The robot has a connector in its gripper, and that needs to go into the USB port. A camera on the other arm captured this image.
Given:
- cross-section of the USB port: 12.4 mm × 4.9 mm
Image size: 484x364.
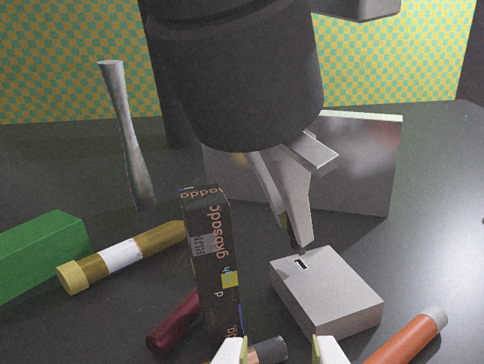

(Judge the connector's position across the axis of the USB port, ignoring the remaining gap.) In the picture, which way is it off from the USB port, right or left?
left

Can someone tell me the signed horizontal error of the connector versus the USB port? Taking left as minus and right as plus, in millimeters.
-2 mm

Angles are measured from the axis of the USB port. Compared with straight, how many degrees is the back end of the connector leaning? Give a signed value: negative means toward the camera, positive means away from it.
-9°

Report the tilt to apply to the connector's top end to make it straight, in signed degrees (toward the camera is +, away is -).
-9°

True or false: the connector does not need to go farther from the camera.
True
